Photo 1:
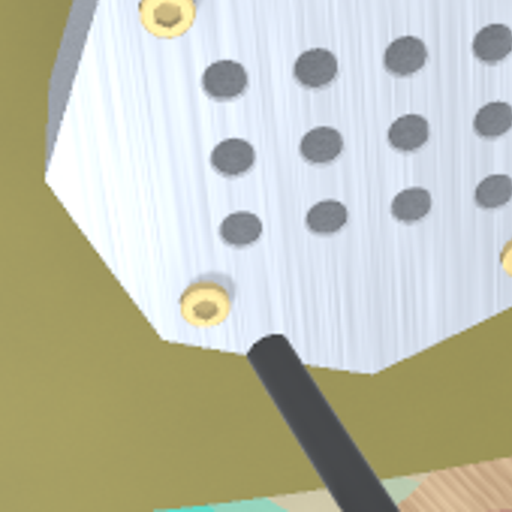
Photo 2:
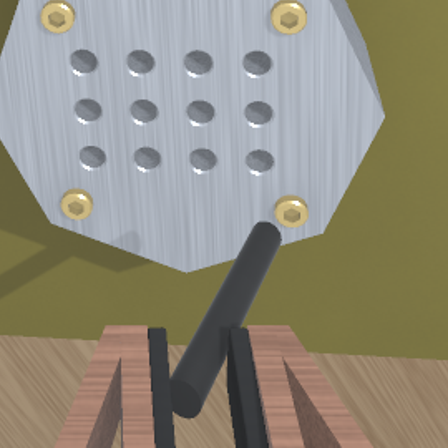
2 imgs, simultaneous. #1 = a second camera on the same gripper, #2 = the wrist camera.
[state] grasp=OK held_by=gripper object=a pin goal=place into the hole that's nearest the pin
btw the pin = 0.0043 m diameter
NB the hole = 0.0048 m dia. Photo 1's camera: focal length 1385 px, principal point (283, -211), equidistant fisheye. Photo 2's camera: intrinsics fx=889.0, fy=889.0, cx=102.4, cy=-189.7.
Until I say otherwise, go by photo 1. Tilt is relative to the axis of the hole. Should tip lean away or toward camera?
away

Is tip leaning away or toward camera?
toward

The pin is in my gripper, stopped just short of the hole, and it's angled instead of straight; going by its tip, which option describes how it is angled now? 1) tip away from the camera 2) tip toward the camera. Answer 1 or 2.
2

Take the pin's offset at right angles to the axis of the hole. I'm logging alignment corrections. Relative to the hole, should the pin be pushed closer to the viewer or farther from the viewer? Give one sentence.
It should be pushed closer to the viewer.

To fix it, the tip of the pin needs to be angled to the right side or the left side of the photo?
It needs to be angled to the right side.

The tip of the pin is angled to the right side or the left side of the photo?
It is angled to the left side.

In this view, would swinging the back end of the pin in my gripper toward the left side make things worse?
No
